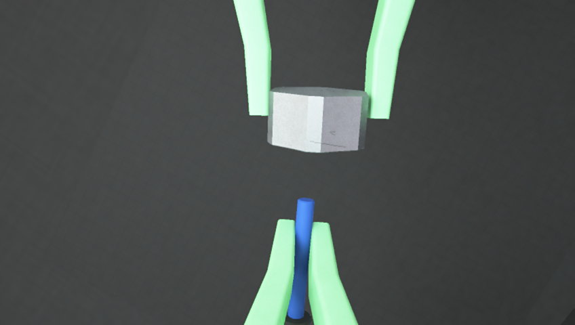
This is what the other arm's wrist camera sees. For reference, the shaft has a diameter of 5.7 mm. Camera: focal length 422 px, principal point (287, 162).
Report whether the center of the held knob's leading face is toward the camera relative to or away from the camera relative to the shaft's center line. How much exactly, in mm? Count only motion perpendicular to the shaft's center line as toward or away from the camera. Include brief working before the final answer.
Leading end at (316, 141), shaft at (306, 199)
Gap along the axis ≈ 19.5 mm
Pushed straight on, it lands at (311, 196)
Its miss has a component of 3.4 px away from the camera
Scale that way ≈ 0.71 px/mm
Offset = 3.4 / 0.71 = 4.8 mm
Final answer: Away, 4.8 mm
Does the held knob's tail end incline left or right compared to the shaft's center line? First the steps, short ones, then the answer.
Leading end at (316, 141)
10 mm back along its center line: (318, 112)
If it were straight, that would be at (319, 112)
The difference has a component of 1.1 px left
At about 2.98 px/mm, that's 1.1 / 2.98 = 0.4 mm
Its tail end leans asin(0.4 / 10) = 2° that way, so its leading end points right
Final answer: Left
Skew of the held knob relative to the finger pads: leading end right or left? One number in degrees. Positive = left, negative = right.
1
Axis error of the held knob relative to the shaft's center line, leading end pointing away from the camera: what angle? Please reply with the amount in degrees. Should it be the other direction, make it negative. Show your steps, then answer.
If it were straight, the held knob would be seen about 84° from end-on
It's seen about 78° from end-on
Its tail end leans 84 - 78 = 6° toward the camera, so its leading end points away from the camera
Final answer: 6
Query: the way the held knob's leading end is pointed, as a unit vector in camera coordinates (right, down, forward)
[-0.04, 0.97, 0.26]
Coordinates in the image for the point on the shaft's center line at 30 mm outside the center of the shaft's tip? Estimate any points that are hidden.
(314, 110)
